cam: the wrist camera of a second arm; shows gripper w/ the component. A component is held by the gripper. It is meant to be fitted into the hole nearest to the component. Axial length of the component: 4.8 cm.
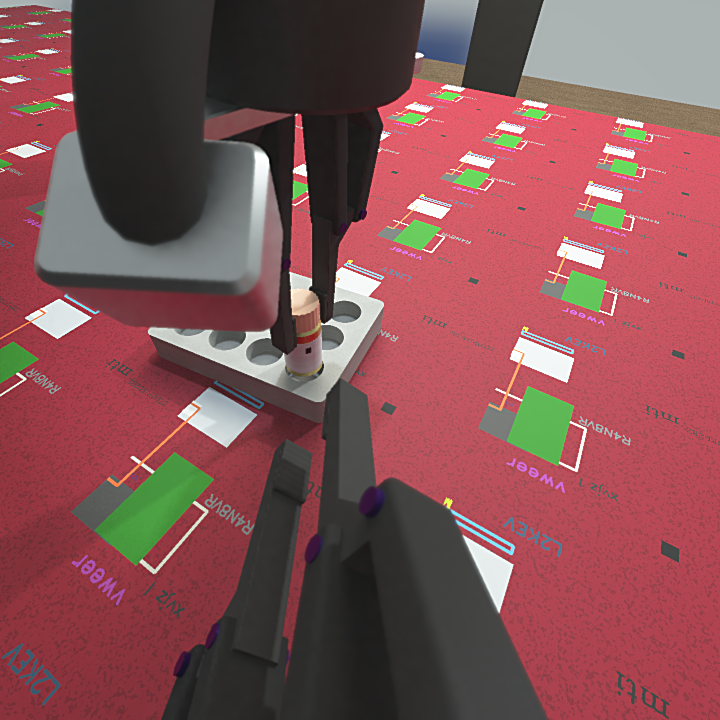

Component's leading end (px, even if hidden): [304, 364]
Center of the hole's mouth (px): [304, 366]
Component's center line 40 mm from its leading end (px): [299, 313]
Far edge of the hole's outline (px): [303, 352]
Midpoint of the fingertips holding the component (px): [303, 330]
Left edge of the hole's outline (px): [285, 368]
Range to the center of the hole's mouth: 23.0 cm
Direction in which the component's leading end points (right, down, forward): [-0.04, 0.67, 0.74]
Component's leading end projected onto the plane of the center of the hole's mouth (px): [304, 366]
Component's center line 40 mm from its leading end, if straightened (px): [299, 312]
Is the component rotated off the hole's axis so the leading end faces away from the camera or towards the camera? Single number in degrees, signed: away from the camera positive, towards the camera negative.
0.2
